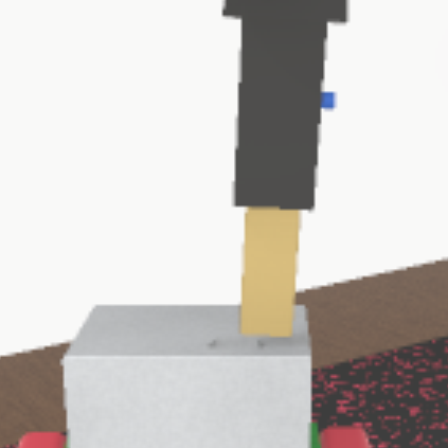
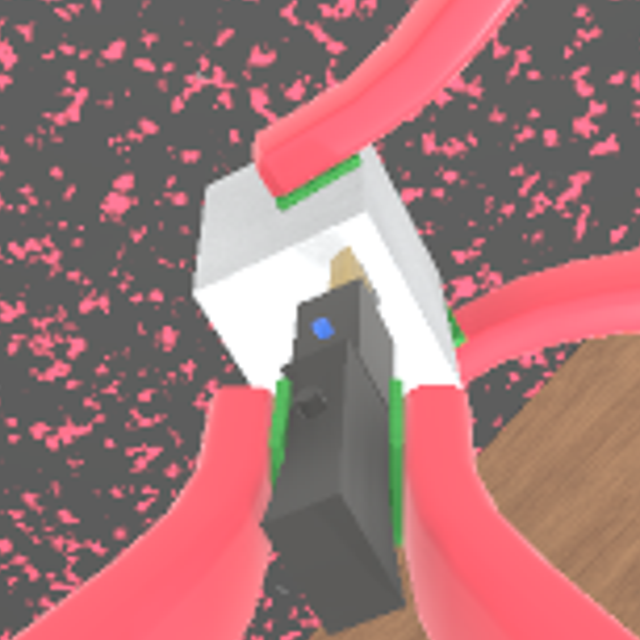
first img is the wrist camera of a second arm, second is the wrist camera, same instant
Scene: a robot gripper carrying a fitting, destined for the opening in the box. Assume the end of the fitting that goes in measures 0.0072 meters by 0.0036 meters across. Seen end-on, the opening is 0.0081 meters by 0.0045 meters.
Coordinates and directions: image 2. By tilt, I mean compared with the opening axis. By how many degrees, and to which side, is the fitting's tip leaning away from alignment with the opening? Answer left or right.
3 degrees, right
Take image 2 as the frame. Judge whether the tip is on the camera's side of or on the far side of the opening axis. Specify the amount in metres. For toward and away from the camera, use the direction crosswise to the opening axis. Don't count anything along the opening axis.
camera's side, 0.0039 m
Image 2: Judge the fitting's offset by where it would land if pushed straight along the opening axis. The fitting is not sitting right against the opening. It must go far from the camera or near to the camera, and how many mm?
Far from the camera, by 3.9 mm.
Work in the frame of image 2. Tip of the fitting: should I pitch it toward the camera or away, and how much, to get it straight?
Toward, 2°
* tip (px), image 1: (265, 332)
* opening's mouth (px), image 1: (236, 342)
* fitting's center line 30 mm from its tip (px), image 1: (279, 101)
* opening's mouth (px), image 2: (357, 288)
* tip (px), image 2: (349, 269)
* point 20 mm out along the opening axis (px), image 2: (363, 355)
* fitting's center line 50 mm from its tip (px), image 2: (340, 448)
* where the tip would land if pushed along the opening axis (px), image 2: (348, 264)
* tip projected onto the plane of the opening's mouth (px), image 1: (265, 344)
